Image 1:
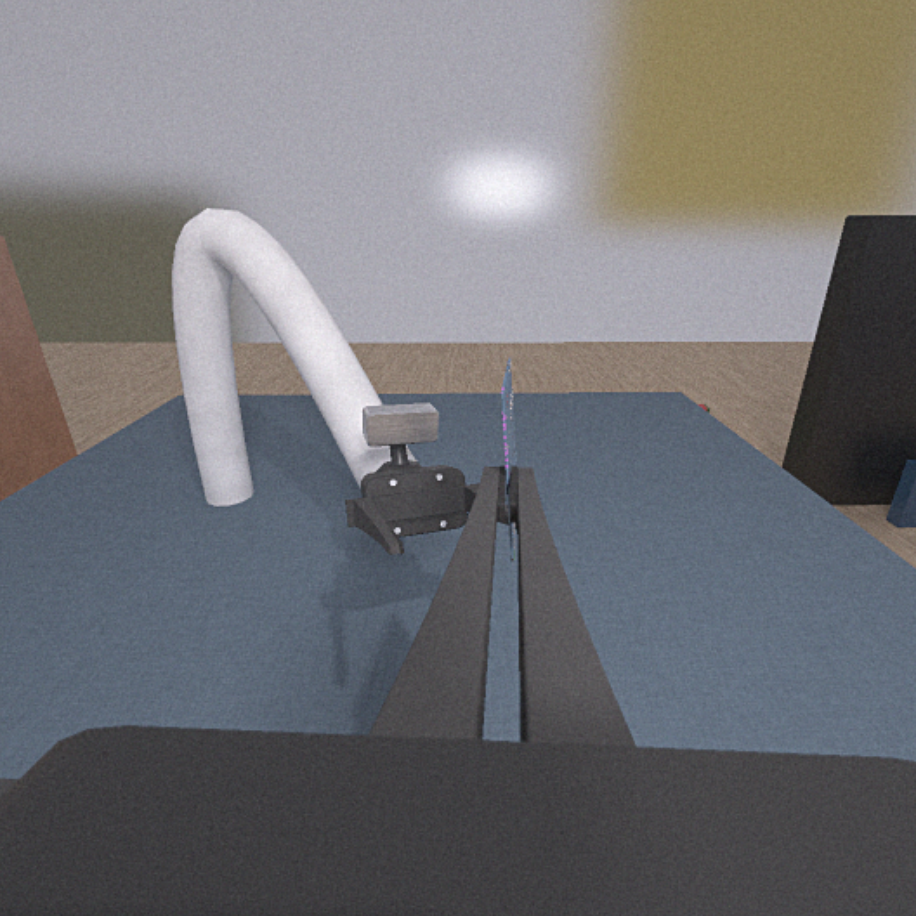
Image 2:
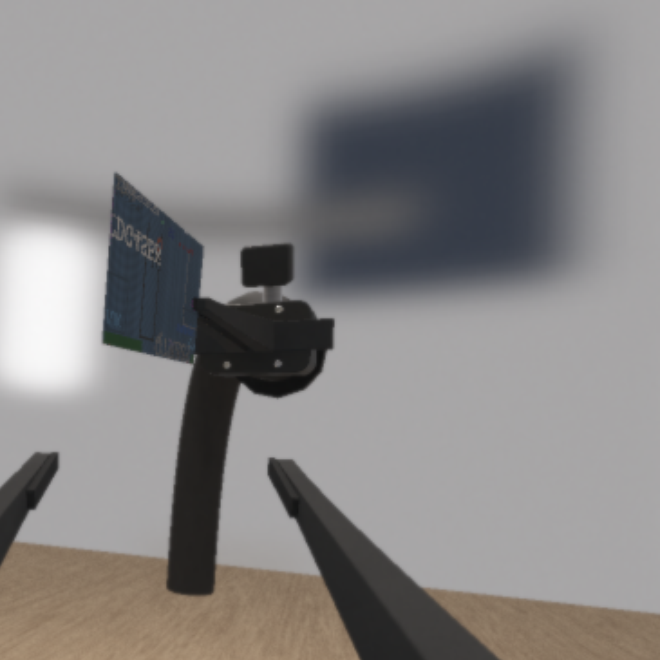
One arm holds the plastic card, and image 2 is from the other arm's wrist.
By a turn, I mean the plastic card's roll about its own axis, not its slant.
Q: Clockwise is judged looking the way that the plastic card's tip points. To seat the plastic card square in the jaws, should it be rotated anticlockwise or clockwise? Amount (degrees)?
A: clockwise, 5 deg
